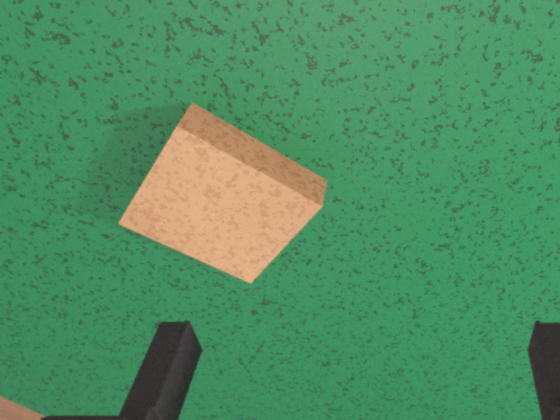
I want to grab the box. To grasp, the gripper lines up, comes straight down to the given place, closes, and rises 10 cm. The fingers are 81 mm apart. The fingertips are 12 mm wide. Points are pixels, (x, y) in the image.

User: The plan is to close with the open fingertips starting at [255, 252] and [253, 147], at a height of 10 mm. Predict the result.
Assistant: A finger hits the box on the way in.
